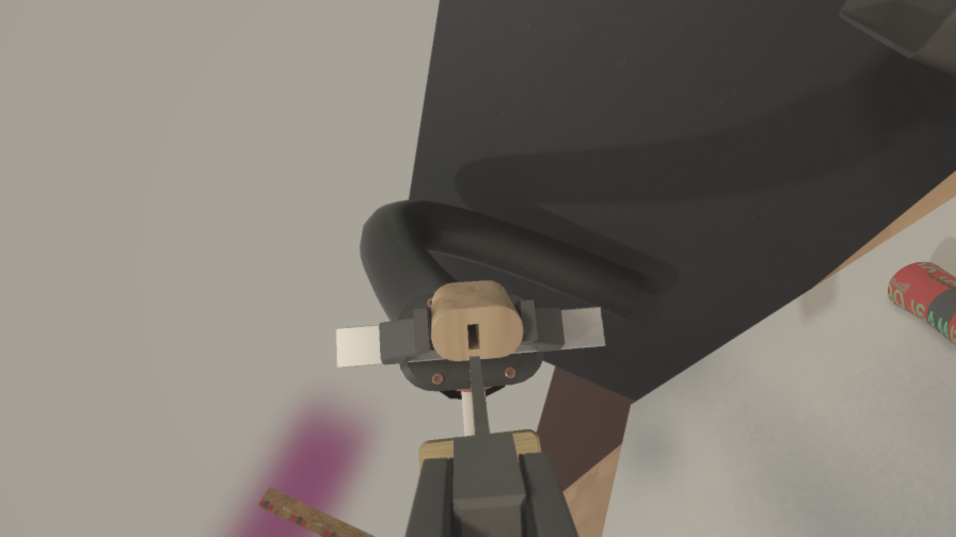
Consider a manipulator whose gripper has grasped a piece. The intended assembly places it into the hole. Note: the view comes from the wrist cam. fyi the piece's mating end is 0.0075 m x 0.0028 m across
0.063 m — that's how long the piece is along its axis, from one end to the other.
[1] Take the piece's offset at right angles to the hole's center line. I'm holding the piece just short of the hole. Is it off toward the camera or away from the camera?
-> It's off away from the camera.
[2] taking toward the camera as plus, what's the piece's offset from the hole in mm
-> -2 mm
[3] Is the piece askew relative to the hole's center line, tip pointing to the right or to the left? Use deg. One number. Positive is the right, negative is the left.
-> 2
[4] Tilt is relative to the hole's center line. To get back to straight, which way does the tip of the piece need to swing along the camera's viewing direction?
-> Toward the camera
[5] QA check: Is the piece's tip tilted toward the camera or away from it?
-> The tip is tilted 3° away from the camera.
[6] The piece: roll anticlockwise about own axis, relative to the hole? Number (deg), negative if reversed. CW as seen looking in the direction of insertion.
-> 0
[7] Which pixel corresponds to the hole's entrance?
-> (473, 336)
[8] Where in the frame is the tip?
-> (475, 369)
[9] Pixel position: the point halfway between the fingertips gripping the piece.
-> (487, 487)
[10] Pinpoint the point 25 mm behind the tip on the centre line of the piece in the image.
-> (479, 412)
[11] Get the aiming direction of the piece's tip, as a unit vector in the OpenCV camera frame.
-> [-0.04, -0.17, 0.98]
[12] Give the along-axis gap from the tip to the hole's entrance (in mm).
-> 20
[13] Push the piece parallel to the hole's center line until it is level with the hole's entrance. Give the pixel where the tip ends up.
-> (470, 342)
